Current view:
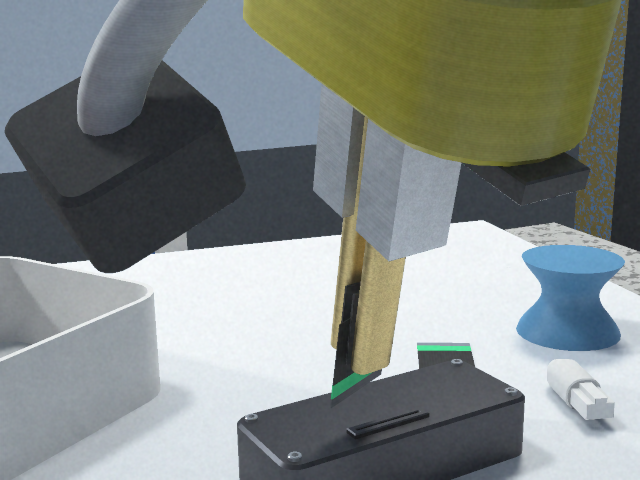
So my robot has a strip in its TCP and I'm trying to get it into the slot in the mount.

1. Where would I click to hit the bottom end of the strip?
(356, 390)
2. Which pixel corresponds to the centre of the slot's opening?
(388, 420)
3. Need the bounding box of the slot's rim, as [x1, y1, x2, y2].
[356, 410, 419, 429]
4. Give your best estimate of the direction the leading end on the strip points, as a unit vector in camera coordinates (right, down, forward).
[-0.07, 0.83, 0.55]
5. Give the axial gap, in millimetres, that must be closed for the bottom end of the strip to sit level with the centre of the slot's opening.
10.1 mm
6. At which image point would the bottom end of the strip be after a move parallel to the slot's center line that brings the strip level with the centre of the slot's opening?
(356, 417)
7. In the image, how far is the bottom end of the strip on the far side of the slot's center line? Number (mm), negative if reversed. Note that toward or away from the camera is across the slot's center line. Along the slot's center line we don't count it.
1.4
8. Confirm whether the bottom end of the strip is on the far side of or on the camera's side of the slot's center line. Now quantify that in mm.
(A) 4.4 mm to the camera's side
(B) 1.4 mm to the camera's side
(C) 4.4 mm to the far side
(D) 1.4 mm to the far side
D
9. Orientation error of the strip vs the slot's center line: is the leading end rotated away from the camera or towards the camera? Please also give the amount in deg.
away, 17.3°
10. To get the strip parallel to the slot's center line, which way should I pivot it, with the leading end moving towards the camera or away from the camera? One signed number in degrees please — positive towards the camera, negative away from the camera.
17.3
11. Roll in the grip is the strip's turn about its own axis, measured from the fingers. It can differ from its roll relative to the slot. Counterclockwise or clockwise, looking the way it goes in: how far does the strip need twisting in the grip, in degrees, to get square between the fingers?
clockwise, 15.6 degrees
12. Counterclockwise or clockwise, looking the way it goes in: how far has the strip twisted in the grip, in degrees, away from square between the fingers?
counterclockwise, 15.6 degrees
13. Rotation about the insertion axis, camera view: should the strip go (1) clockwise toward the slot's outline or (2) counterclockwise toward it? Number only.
1
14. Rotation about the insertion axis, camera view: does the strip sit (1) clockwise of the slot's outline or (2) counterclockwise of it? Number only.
2
